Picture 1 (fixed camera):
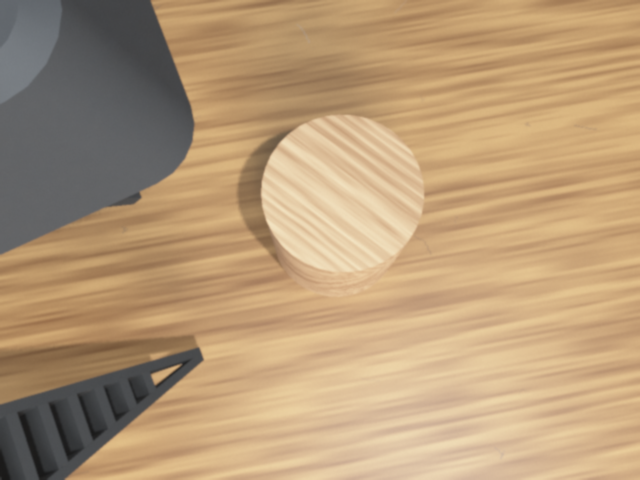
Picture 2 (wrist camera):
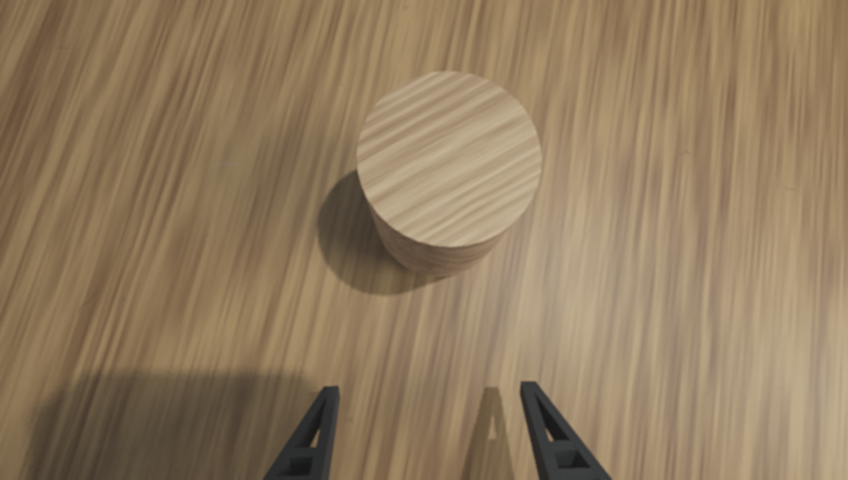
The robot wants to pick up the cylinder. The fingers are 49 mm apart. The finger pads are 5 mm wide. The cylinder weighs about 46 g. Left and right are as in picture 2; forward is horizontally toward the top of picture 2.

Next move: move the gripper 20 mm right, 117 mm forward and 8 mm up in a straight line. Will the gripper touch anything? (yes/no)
yes
